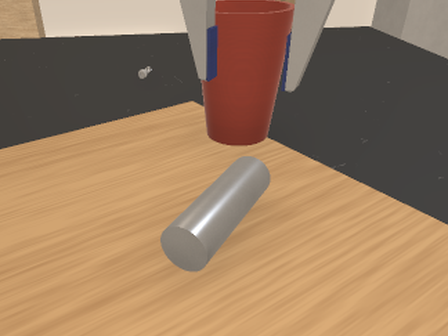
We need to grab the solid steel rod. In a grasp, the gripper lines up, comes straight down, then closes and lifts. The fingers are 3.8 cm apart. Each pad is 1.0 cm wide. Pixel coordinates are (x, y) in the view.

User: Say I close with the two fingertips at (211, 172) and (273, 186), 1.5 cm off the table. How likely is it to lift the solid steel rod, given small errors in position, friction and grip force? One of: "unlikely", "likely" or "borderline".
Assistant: borderline
